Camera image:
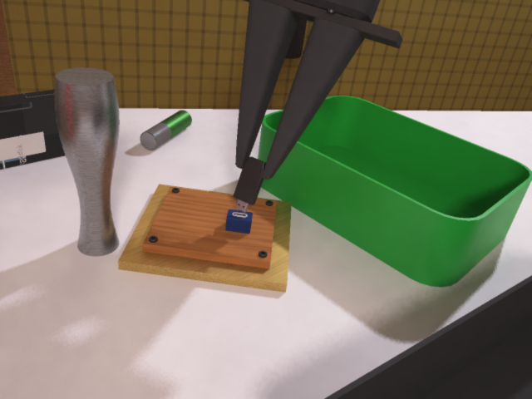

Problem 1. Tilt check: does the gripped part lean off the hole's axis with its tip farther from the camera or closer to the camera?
Closer

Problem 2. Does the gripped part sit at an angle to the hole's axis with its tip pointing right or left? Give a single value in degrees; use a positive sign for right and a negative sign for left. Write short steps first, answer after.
Tip at (240, 210)
30 mm back along its center line: (254, 168)
If it were straight, that would be at (244, 171)
The difference has a component of 10.1 px right
At about 1.53 px/mm, that's 10.1 / 1.53 = 6.6 mm
Its upper end leans asin(6.6 / 30) = 13° that way, so its tip points left
Answer: -13
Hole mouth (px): (239, 214)
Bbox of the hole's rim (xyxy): [233, 213, 246, 216]
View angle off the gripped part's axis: 75 degrees
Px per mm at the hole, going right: 1.5
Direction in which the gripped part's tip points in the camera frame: [-0.33, 0.92, 0.23]
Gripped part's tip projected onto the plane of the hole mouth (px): (240, 214)
